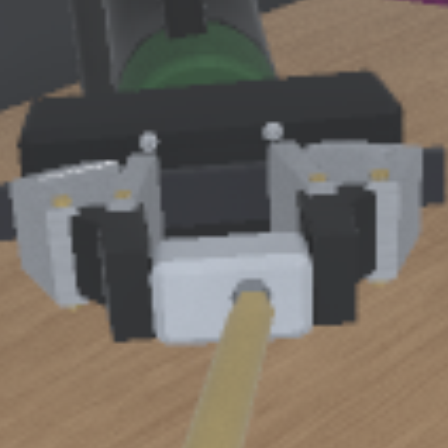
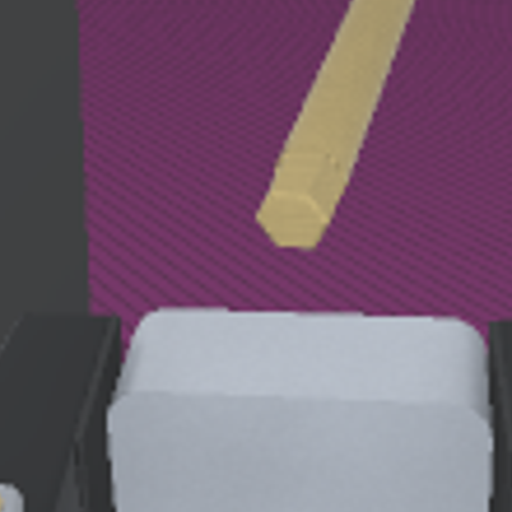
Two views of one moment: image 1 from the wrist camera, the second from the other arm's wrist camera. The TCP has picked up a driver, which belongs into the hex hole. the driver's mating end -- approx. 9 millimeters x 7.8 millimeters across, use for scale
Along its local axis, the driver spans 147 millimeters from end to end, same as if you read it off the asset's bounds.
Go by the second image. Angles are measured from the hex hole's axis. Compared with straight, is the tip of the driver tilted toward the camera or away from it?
The tip is tilted 6° away from the camera.

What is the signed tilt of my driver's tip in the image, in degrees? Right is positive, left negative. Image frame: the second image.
-8°

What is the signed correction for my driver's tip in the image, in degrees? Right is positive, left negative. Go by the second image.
8°

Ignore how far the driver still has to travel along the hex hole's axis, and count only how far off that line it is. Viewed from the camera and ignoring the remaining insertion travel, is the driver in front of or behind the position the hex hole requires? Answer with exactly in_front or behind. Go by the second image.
in_front
